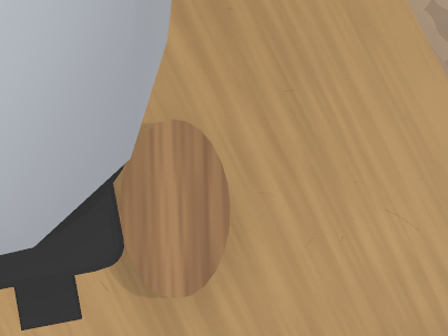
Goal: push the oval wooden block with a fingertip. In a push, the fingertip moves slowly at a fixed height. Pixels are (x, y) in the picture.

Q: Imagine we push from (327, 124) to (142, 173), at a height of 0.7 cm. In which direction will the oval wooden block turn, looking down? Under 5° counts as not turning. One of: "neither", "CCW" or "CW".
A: CCW
